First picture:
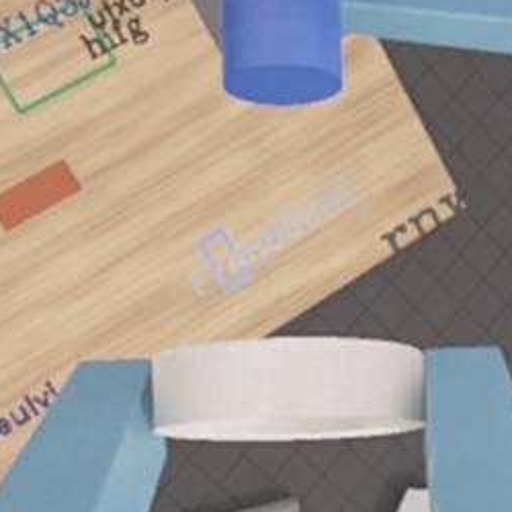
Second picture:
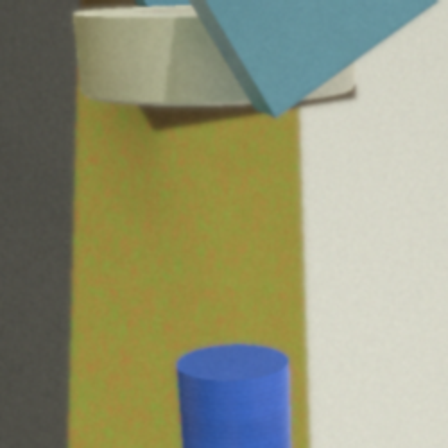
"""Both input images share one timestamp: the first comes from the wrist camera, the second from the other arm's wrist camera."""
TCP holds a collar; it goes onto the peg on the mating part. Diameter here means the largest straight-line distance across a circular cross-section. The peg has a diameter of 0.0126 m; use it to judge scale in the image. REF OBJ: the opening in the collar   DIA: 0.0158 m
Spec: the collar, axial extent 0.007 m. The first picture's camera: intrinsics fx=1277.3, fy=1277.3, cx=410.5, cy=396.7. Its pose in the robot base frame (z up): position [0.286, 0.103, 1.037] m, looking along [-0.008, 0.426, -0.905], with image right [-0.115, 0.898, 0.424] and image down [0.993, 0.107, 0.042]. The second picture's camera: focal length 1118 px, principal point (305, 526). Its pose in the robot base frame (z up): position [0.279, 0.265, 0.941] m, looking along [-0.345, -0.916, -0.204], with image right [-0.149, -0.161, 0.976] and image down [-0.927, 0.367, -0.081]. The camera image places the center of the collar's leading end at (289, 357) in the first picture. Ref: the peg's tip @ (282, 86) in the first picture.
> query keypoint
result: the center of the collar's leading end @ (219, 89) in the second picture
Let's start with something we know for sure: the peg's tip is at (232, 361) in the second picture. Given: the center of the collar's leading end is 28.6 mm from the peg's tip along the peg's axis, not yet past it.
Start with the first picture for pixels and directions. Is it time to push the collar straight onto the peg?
Yes. It's lined up and straight, so slide it straight on.
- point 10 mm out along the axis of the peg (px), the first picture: (285, 179)
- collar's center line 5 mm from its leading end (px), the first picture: (290, 406)
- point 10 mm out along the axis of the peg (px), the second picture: (228, 273)
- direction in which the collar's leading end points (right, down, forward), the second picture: [0.02, 0.89, 0.45]
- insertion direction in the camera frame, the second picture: [0.02, 0.89, 0.45]
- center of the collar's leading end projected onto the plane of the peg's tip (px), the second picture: (232, 361)
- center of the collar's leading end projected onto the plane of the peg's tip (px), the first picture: (282, 86)
